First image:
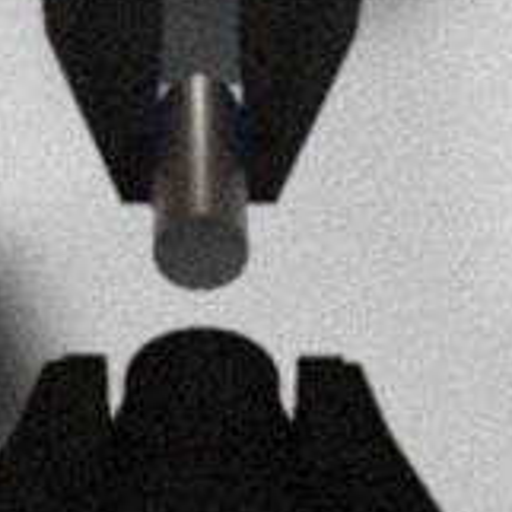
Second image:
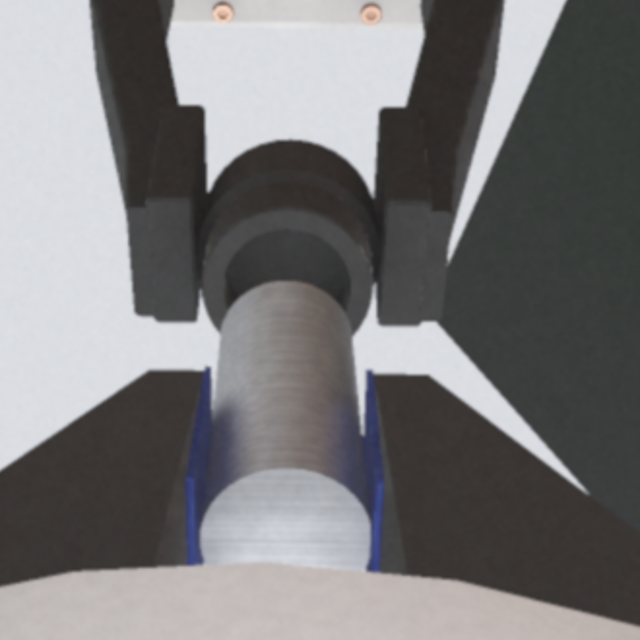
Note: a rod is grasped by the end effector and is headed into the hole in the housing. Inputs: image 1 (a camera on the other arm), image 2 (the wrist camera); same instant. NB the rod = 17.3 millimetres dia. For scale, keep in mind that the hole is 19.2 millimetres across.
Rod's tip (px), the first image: x=201, y=253
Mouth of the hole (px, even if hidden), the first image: x=201, y=383
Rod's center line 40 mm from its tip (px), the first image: x=198, y=129
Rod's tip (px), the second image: x=286, y=342
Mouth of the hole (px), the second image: x=286, y=289
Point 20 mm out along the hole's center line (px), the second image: x=284, y=349
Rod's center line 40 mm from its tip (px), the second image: x=286, y=511
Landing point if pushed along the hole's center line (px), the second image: x=289, y=258
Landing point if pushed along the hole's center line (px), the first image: x=200, y=361

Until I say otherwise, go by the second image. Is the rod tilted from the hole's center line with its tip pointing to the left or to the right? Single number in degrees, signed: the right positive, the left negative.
-1

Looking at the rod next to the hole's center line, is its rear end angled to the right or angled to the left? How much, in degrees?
Right, 1 degree

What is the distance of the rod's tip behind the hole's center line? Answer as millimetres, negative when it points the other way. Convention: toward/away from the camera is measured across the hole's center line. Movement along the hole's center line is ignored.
-4.9

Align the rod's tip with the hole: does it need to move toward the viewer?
No

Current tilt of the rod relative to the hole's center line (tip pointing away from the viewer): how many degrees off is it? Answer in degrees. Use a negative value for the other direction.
0
